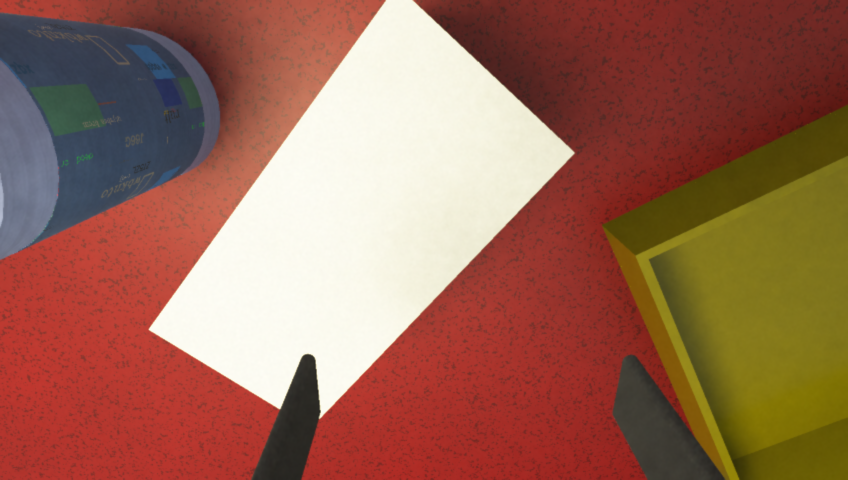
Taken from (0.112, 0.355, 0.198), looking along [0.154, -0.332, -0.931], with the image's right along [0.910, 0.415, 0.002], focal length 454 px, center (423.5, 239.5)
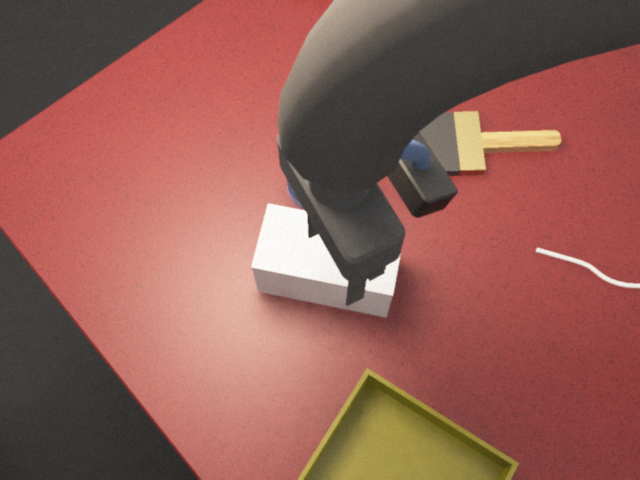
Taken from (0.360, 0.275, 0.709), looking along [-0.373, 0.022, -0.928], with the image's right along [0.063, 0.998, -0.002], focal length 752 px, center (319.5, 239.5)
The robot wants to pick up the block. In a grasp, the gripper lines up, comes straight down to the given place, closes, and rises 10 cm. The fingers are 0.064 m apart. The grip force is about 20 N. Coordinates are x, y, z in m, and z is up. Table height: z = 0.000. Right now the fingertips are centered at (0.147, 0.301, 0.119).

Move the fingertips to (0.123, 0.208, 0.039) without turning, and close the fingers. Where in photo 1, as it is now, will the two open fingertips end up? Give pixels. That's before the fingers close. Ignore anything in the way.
(232, 401) and (378, 401)

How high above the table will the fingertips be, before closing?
0.039 m

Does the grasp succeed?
No

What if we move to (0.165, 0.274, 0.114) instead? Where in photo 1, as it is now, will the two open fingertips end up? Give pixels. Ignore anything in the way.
(355, 473) and (610, 474)

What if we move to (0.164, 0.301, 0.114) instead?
(389, 394) and (667, 395)

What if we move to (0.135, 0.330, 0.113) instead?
(314, 236) and (631, 238)

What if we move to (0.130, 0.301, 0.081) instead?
(288, 275) and (511, 276)
